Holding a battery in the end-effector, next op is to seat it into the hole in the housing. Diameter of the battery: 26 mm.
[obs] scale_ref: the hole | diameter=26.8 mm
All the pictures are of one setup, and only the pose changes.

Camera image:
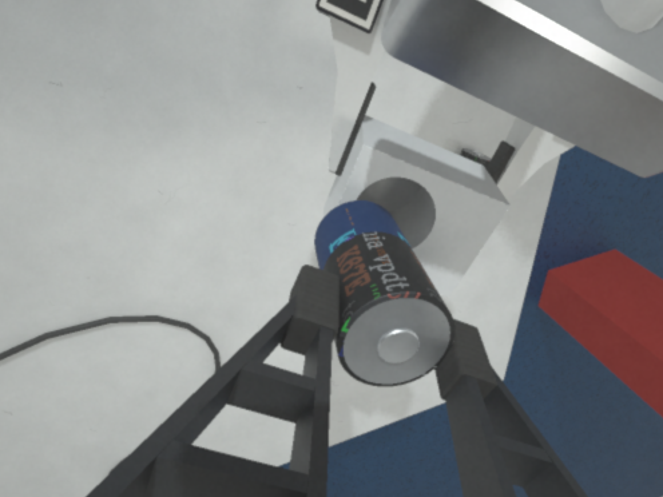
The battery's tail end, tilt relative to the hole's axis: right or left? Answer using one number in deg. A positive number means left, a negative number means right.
-10
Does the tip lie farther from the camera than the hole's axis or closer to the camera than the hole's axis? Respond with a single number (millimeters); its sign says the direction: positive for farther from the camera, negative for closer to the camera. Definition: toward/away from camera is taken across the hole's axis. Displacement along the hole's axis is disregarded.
2
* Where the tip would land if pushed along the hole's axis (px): (356, 227)
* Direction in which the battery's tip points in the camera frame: [-0.17, -0.54, 0.83]
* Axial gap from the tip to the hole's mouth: 9 mm

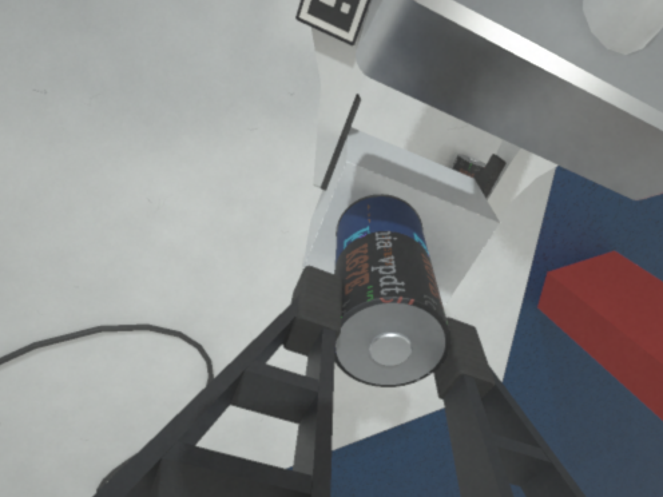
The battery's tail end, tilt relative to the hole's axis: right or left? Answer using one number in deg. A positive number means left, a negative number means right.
0
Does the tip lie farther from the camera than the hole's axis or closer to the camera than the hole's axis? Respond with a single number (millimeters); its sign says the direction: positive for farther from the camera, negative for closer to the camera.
0
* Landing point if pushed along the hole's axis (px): (379, 235)
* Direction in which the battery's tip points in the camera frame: [0.00, -0.58, 0.82]
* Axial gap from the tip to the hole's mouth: 1 mm

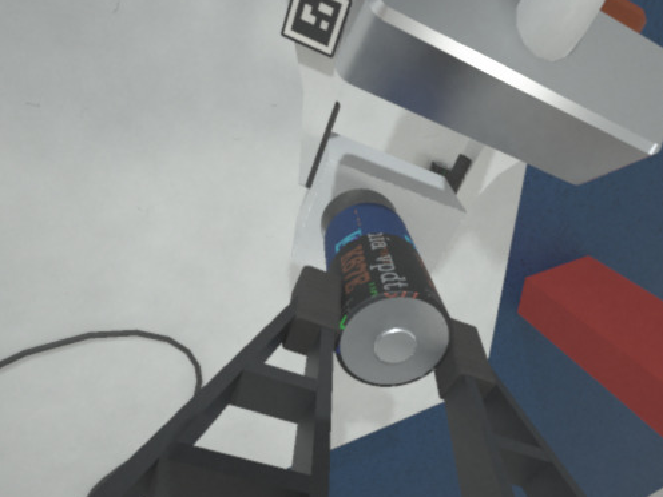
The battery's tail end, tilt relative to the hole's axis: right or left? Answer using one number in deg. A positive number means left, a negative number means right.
-3
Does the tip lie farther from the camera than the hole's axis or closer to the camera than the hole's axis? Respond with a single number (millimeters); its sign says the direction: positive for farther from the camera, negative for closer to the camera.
-2
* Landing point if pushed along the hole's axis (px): (362, 220)
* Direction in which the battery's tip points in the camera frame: [-0.10, -0.52, 0.85]
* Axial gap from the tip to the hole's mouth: 16 mm

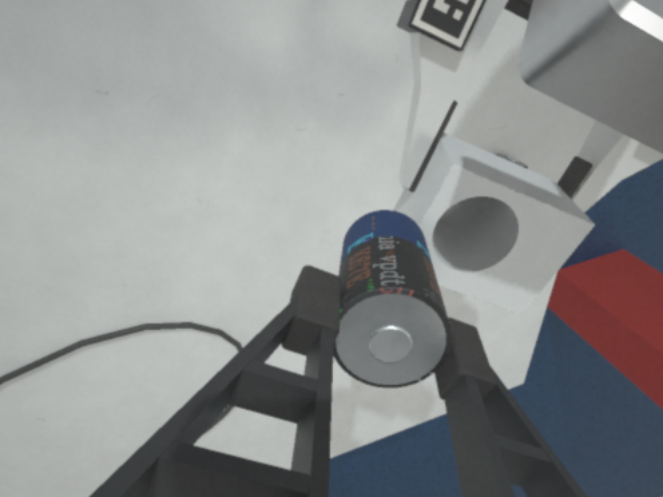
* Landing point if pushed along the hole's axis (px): (383, 244)
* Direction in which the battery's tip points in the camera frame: [0.04, -0.48, 0.88]
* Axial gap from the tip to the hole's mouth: 3 mm
